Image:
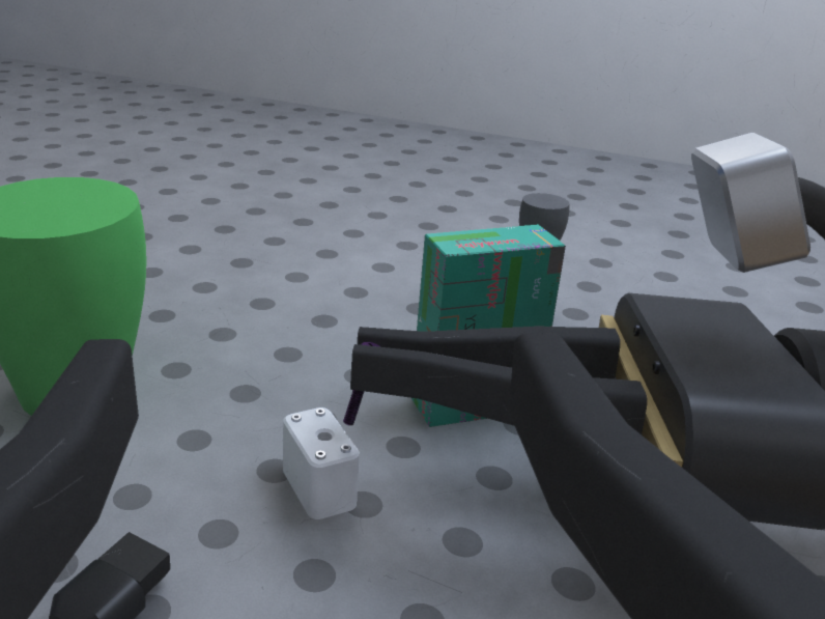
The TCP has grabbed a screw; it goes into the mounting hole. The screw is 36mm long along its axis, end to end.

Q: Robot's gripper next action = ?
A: Swing the screw's upper end 14 degrees left and 8 degrees to the near side, pivoting on its tip. Move the screw 9.8 mm left and 1.3 mm to the far side. Then guide it straight in.
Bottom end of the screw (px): (348, 422)
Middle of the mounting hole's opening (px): (324, 434)
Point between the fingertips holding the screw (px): (355, 357)
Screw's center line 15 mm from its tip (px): (358, 391)
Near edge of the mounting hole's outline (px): (324, 439)
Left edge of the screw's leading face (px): (342, 421)
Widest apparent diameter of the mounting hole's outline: 15 px
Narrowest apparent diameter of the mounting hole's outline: 9 px
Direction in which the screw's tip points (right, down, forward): [-0.27, 0.92, 0.28]
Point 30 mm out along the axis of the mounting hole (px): (326, 374)
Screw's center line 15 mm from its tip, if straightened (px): (349, 393)
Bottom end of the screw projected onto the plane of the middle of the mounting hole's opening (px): (347, 437)
